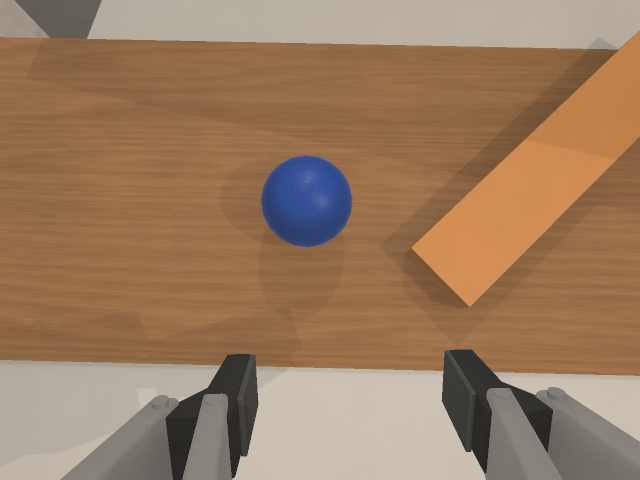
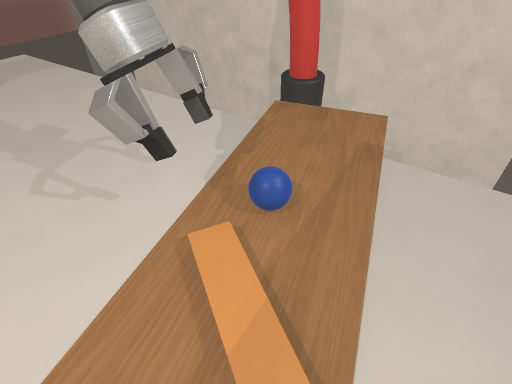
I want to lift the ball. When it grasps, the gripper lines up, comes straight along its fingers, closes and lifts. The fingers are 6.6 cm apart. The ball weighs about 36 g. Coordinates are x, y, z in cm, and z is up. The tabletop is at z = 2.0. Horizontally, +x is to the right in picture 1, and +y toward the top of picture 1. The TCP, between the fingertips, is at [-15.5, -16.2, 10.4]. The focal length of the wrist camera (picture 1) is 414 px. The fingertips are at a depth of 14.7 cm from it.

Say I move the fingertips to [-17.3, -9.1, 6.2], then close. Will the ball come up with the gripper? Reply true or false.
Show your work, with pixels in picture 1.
Open fingertips: [237, 215] and [373, 213]
Their height above the table: 4.2 cm
Way in: clear.
The fingers overlap it by 0.3 cm from their tips.
They meet a corner or a slope.
That's too steep for friction to hold.
Answer: false
